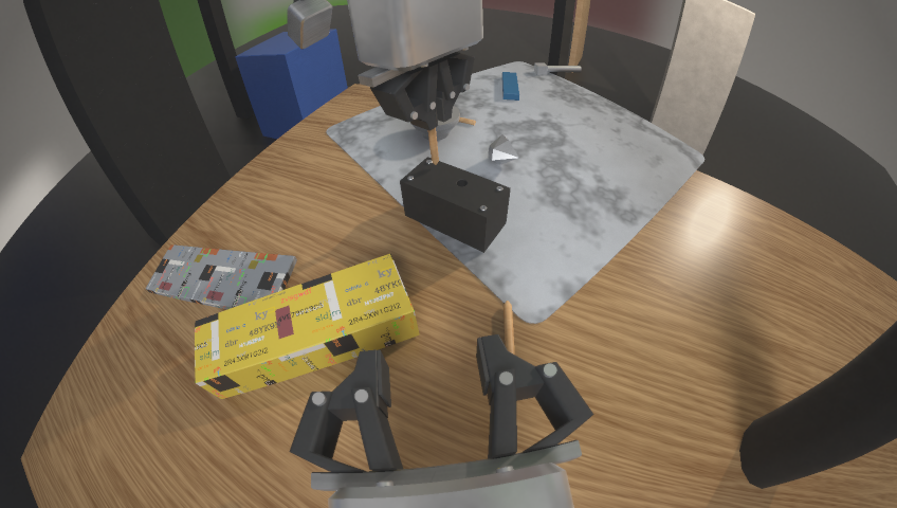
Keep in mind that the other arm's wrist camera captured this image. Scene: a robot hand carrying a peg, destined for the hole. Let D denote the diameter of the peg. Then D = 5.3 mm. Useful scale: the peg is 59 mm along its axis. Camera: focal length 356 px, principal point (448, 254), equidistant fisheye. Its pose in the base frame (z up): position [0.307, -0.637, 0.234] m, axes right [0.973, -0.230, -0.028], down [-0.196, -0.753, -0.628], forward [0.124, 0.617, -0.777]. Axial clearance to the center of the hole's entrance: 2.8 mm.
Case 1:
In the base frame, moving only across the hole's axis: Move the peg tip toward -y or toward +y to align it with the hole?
-y
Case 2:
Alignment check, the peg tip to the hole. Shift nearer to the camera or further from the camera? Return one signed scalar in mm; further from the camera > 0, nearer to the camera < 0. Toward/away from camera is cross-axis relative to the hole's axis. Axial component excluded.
-18.6
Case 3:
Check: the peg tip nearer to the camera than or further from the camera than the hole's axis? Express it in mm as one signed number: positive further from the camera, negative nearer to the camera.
18.6
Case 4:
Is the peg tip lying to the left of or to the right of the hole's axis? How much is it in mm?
left, 17.7 mm
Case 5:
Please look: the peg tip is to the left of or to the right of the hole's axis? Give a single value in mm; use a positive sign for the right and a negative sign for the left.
-17.7
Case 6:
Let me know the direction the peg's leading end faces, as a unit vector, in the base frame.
[0.03, -0.03, -1.00]
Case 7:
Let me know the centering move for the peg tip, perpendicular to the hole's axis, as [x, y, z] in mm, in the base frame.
[13.4, -21.9, 0.0]
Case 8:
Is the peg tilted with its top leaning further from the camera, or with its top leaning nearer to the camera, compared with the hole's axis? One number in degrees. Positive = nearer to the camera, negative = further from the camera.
-1
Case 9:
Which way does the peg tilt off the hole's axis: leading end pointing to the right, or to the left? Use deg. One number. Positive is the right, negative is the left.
2
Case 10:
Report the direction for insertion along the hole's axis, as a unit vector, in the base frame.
[0.00, 0.00, -1.00]
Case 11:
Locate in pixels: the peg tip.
(435, 164)
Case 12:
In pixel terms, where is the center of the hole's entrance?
(461, 182)
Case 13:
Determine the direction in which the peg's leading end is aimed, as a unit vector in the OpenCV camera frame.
[0.07, 0.64, 0.76]
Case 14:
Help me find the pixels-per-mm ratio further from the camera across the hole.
0.9
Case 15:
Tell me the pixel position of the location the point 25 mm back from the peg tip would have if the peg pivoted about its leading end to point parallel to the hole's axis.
(433, 134)
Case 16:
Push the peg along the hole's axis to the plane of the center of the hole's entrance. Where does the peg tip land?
(435, 167)
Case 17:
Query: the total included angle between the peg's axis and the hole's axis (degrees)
3 degrees
